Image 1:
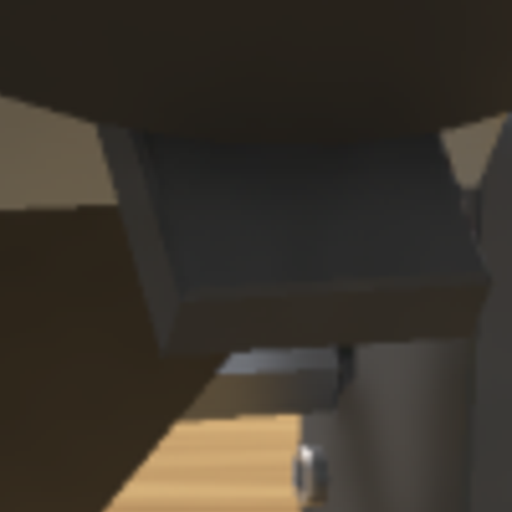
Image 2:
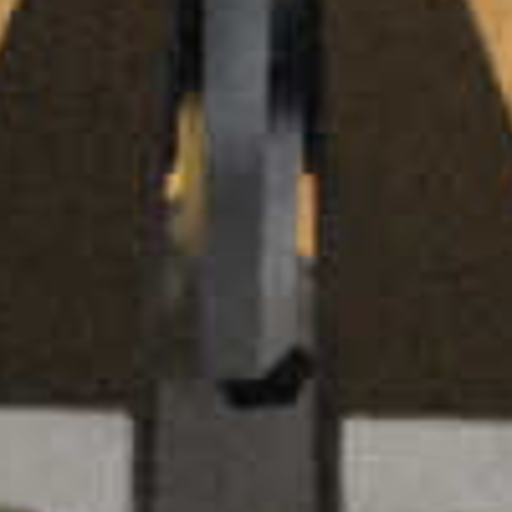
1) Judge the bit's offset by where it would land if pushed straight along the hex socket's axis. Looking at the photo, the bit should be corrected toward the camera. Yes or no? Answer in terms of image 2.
Yes
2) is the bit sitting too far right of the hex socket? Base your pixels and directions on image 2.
no
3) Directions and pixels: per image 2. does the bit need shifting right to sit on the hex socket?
yes
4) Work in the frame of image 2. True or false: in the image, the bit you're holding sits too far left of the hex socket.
True
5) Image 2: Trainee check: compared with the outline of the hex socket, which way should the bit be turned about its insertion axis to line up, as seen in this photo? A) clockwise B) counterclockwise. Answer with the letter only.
B
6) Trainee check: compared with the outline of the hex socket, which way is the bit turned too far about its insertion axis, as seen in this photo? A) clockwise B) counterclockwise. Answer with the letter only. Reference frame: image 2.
A
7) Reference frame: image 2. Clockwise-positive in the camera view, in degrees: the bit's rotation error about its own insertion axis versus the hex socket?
16°
